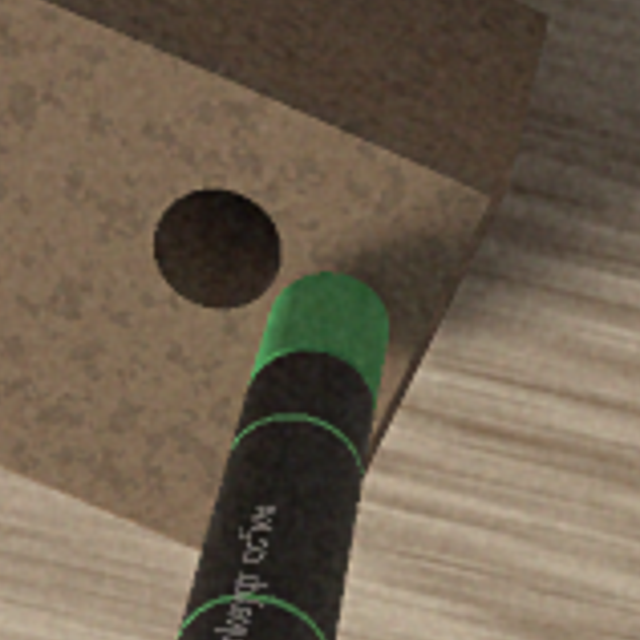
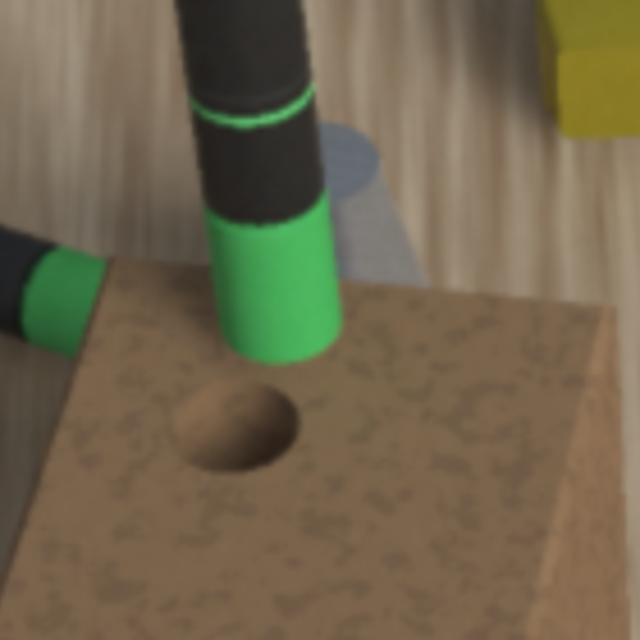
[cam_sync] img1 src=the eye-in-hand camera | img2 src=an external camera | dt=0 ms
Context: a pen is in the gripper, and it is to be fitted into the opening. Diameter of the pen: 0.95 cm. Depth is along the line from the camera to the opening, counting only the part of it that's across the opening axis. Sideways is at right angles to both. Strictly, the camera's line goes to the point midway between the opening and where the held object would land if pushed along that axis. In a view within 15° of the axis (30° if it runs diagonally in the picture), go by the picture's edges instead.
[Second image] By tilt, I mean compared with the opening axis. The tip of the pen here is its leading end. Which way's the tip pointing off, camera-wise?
Toward the camera.
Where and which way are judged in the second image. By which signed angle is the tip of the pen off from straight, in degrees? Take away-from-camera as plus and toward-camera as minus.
-3°
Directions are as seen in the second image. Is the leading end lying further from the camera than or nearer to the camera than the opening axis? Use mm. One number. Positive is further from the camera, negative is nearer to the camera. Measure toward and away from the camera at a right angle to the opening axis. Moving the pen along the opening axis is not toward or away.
+9.5
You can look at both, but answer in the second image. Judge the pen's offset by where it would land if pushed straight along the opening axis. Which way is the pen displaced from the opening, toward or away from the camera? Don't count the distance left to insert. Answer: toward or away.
away
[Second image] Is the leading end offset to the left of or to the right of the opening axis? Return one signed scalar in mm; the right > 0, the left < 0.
+4.7
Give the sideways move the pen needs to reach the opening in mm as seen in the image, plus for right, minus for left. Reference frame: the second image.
-4.7 mm
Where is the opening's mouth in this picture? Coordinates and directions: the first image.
[217, 249]
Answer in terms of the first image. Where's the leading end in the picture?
[330, 322]
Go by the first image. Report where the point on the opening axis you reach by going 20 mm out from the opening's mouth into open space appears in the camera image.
[160, 364]
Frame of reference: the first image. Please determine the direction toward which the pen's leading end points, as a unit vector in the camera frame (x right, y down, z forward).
[-0.06, -0.57, 0.82]
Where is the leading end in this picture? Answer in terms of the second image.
[282, 332]
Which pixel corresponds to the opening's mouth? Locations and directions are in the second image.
[233, 426]
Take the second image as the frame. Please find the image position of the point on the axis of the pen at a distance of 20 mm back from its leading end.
[256, 133]
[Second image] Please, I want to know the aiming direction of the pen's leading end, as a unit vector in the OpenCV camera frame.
[-0.02, 0.68, 0.74]
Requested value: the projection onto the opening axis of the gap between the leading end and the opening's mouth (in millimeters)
0.3
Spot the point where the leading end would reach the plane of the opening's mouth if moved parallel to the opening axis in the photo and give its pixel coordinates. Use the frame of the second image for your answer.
[283, 336]
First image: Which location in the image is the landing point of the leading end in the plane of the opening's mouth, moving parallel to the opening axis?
[330, 320]
